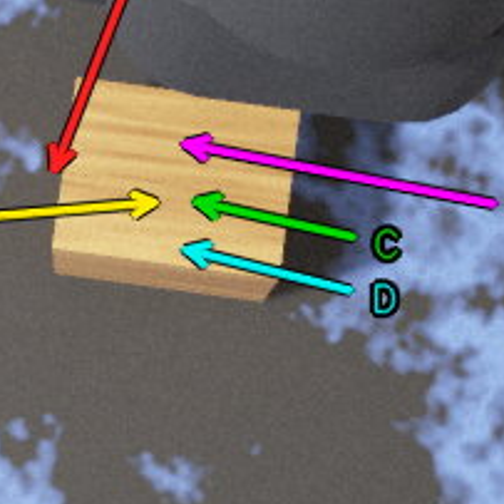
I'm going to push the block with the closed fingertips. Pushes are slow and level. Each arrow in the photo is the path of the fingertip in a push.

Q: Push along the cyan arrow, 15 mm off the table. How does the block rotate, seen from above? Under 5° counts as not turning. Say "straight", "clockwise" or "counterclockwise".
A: clockwise
